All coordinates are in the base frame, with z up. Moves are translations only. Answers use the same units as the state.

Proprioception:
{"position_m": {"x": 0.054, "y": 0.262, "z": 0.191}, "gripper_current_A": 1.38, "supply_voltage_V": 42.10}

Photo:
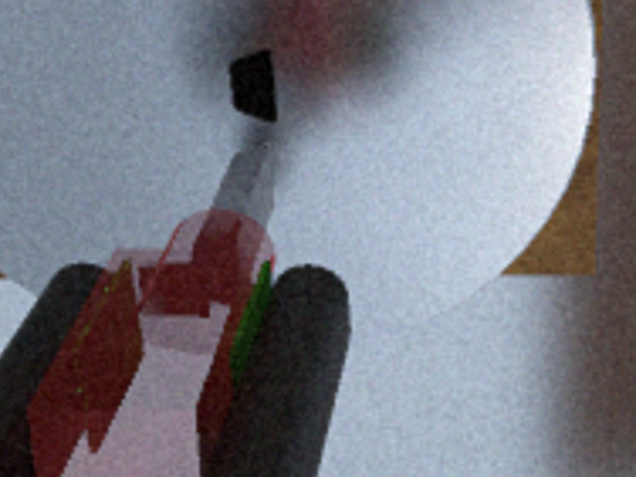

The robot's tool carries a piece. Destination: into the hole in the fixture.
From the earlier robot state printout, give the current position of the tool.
{"x": 0.054, "y": 0.262, "z": 0.191}
